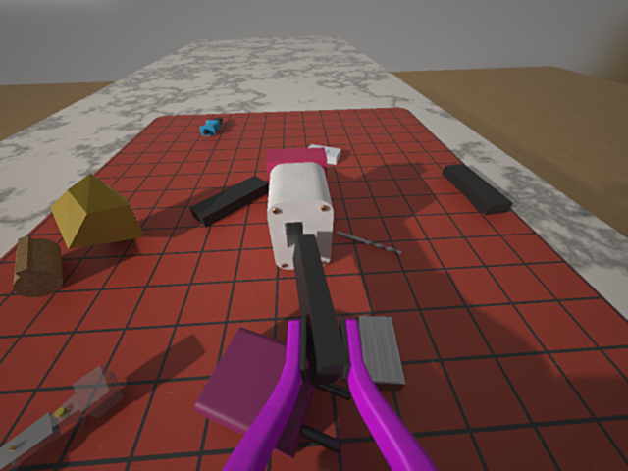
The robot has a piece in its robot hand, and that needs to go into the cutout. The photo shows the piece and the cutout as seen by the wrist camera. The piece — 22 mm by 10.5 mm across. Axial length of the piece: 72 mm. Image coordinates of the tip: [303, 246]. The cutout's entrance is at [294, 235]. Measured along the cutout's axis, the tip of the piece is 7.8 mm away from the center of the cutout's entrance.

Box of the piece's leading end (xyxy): [292, 233, 314, 258]
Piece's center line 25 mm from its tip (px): [309, 280]
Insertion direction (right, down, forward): [-0.08, -0.69, 0.72]
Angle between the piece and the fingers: 9.3°
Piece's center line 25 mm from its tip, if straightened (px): [305, 280]
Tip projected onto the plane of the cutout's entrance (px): [302, 237]

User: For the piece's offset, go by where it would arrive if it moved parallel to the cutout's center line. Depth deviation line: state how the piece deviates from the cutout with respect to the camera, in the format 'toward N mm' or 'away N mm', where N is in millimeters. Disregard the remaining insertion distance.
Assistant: away 2.4 mm

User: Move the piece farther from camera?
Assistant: No

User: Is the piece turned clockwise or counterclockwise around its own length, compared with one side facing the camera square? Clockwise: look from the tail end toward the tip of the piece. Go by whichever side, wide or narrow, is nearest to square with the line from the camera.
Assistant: Clockwise

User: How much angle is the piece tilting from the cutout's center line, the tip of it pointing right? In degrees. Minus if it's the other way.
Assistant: -5.1

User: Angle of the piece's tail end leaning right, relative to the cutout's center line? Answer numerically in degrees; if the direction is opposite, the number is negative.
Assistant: 5.1

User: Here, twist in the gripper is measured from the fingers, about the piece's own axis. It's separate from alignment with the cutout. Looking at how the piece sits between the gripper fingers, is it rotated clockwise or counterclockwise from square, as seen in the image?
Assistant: Clockwise

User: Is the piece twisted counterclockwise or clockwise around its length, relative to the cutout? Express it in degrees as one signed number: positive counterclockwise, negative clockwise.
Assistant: -10.8

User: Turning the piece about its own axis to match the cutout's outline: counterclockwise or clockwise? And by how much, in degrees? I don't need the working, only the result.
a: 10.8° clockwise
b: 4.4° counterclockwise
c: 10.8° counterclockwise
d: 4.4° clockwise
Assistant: c
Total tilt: 5.1°
